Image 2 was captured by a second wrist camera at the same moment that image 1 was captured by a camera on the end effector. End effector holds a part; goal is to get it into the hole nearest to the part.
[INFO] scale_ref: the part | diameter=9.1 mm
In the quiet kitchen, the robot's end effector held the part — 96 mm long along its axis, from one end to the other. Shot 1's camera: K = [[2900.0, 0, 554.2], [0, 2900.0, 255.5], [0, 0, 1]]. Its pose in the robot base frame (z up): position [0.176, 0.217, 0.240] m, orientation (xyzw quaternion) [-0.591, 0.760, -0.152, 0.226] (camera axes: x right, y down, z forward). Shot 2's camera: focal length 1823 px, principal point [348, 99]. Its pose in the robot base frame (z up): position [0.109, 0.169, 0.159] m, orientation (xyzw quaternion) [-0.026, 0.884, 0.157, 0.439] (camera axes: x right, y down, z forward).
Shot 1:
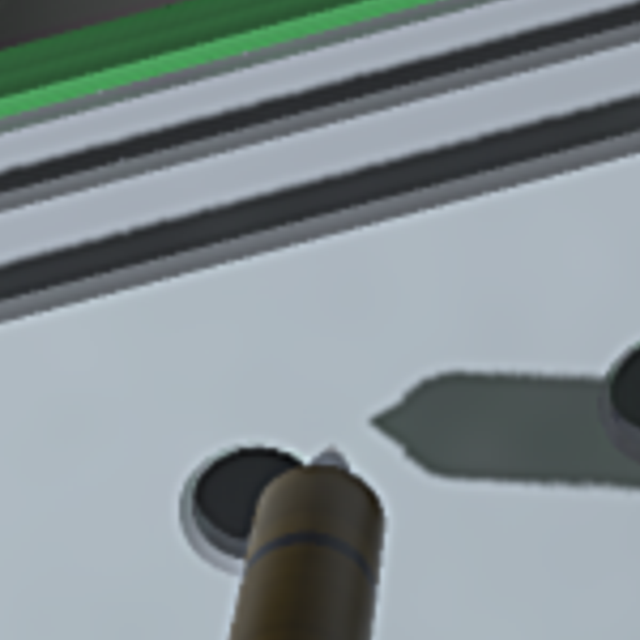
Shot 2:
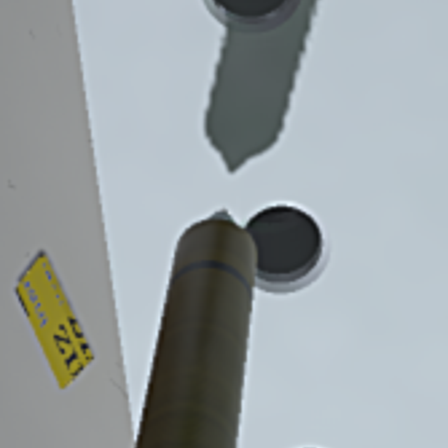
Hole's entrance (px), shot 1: [258, 511]
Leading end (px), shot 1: [332, 451]
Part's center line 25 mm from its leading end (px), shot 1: [305, 610]
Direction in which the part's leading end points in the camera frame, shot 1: [0.00, -0.36, 0.93]
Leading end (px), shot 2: [223, 210]
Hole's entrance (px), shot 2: [281, 247]
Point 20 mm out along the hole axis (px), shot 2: [292, 314]
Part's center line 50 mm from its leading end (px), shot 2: [187, 437]
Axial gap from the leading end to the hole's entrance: 5.5 mm
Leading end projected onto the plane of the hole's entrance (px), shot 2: [221, 194]
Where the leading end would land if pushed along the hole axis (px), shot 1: [331, 414]

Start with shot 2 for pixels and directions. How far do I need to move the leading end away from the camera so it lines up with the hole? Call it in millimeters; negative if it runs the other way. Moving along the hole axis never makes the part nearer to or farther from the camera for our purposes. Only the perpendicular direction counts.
7.8

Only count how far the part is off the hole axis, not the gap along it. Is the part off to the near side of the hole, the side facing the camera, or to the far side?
near

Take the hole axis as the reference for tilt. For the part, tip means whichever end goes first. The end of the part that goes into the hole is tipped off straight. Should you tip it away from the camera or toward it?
away

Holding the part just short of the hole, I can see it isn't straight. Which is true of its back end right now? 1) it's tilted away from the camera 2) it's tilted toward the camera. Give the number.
1

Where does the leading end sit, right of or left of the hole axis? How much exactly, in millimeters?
Left, 6.3 mm

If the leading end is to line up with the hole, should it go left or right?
Right

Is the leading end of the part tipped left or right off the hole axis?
Right

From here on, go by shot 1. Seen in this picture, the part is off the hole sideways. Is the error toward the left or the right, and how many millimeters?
Toward the right, 5.6 mm
